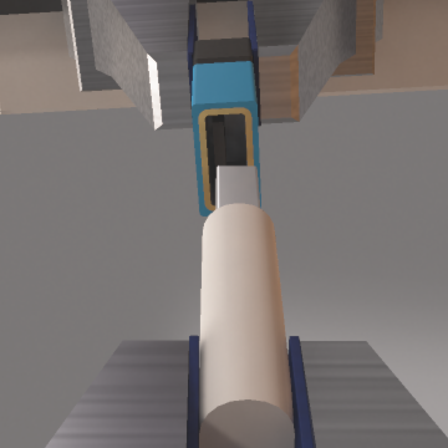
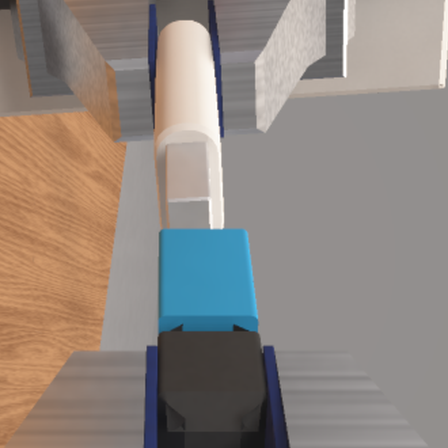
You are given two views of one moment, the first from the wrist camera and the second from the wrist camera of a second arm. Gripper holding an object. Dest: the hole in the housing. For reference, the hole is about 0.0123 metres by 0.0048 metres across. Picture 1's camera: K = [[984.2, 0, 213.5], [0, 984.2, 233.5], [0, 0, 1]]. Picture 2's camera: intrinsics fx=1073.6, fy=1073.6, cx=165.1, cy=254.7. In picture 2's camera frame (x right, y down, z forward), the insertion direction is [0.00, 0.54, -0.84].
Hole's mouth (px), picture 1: [227, 160]
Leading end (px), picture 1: [235, 212]
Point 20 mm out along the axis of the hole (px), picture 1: [230, 246]
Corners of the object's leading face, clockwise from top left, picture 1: [216, 164], [257, 165], [254, 258], [215, 258]
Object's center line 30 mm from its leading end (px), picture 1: [241, 378]
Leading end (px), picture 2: [191, 250]
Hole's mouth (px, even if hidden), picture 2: [201, 300]
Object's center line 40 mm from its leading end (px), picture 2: [186, 82]
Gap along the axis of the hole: 10.6 mm
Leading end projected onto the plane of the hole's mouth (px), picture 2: [193, 312]
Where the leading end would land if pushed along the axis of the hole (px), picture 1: [233, 170]
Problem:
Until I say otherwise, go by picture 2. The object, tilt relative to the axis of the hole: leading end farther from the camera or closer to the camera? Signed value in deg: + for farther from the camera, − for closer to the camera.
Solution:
1
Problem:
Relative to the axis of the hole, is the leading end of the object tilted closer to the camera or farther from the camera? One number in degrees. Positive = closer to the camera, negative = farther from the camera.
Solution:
-1
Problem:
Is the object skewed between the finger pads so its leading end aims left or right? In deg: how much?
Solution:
Left, 1°
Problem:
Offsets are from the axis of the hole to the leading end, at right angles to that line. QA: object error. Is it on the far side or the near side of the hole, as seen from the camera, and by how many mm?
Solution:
Far side, 1.3 mm
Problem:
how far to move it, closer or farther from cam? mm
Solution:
closer, 1.3 mm
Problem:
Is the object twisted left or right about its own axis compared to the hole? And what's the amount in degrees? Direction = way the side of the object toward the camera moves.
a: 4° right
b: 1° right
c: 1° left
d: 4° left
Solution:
d
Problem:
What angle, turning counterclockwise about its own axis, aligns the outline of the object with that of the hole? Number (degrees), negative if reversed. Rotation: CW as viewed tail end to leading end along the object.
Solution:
4
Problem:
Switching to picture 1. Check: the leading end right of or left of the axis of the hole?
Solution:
Right
